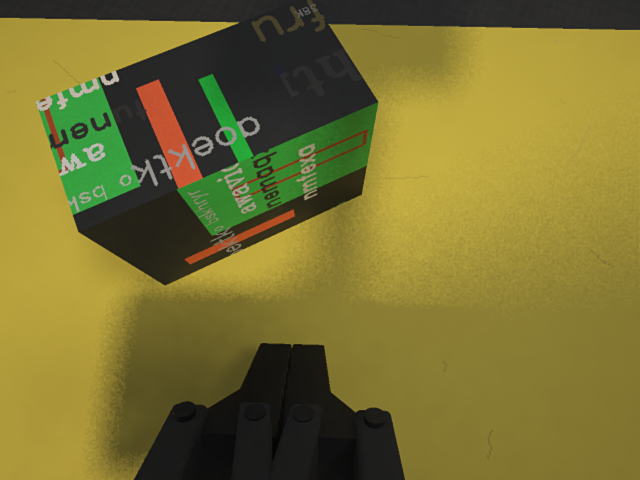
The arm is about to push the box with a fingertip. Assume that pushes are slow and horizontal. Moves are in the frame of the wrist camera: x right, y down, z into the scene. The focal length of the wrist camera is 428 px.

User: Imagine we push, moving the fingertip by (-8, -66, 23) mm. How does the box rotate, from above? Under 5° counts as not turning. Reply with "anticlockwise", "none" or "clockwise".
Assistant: anticlockwise
